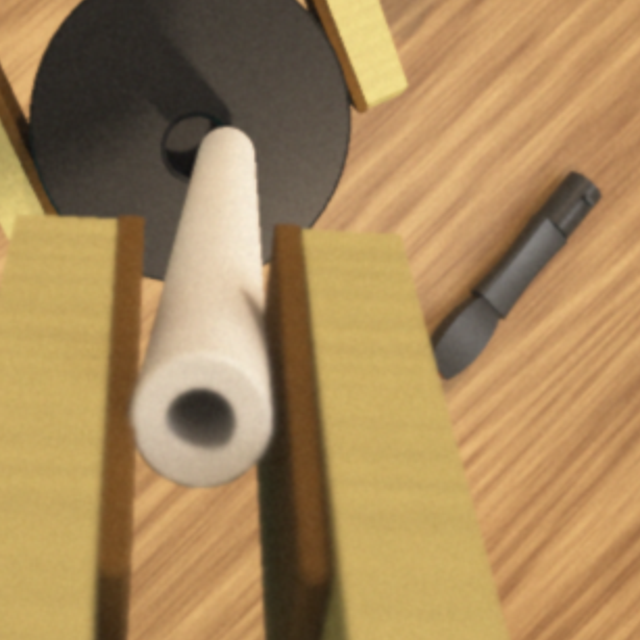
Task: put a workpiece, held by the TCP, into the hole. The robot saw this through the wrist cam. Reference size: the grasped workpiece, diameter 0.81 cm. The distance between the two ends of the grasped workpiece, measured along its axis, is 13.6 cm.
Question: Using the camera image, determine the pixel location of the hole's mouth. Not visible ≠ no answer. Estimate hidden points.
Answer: (196, 148)

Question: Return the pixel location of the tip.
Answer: (226, 155)

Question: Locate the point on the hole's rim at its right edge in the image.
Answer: (227, 148)

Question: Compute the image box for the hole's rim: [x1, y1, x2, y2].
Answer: [166, 117, 227, 179]

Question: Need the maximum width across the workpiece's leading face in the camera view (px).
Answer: 56 px

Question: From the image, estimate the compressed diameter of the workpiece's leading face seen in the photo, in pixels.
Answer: 55 px

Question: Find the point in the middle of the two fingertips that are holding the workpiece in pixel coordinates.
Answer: (201, 311)

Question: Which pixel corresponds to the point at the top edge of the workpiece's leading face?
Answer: (226, 127)

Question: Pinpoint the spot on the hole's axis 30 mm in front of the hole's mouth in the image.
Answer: (204, 173)

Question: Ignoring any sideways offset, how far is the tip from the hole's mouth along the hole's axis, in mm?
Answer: Can't tell exactly when looking along the axis: about 0 to 19 mm. A look from the side would settle it.

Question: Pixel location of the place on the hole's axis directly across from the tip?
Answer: (199, 157)

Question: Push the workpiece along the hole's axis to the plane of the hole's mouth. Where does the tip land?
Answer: (222, 147)

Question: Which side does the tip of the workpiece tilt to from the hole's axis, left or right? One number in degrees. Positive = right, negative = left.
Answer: 4

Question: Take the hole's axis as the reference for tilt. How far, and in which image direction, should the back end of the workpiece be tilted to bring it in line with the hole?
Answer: 4° to the right

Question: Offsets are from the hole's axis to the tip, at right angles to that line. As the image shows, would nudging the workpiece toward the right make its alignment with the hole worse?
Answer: Yes

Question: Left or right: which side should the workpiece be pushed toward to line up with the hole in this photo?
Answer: left

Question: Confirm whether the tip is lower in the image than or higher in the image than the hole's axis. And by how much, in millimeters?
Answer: higher, 0.2 mm
